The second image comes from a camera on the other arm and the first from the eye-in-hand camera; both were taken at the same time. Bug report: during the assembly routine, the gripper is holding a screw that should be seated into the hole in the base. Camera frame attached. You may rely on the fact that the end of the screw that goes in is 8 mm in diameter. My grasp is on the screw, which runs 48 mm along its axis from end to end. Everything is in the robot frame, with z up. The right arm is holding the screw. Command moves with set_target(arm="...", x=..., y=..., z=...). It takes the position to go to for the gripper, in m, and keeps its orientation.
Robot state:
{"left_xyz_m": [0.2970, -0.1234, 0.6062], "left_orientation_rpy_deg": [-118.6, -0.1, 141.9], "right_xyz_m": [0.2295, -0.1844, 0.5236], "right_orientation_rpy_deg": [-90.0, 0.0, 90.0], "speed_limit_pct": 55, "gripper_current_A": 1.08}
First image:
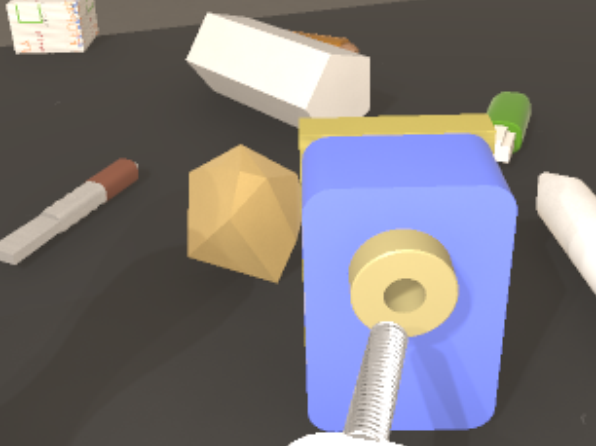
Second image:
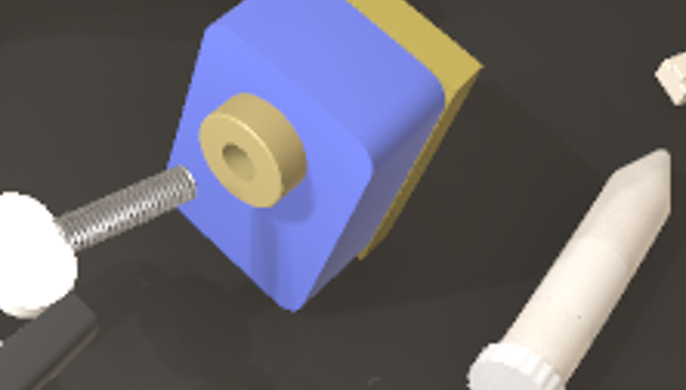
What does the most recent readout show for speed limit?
55%

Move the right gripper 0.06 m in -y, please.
set_target(arm="right", x=0.2295, y=-0.2444, z=0.5236)
